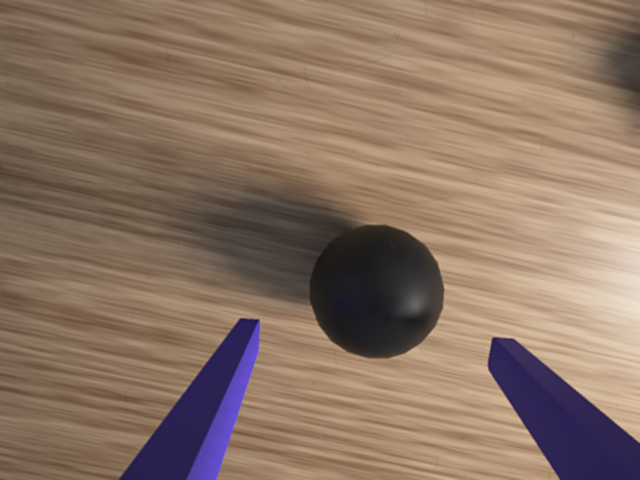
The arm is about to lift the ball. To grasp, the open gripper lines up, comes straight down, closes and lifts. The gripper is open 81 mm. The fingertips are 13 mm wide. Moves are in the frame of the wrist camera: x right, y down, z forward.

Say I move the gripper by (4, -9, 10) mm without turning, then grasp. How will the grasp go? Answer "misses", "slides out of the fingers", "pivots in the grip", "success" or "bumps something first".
slides out of the fingers

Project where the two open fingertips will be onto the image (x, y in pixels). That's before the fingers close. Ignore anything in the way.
(273, 303) and (488, 319)

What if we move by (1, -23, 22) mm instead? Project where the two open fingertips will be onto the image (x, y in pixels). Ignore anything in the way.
(271, 264) and (470, 278)

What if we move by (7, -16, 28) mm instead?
(285, 280) and (477, 295)

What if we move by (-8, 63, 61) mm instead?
(262, 430) and (423, 443)

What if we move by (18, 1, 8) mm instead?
(312, 332) and (529, 349)

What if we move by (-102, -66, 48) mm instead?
(57, 170) and (229, 183)

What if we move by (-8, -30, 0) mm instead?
(237, 248) and (467, 265)

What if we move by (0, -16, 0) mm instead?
(259, 289) and (489, 306)
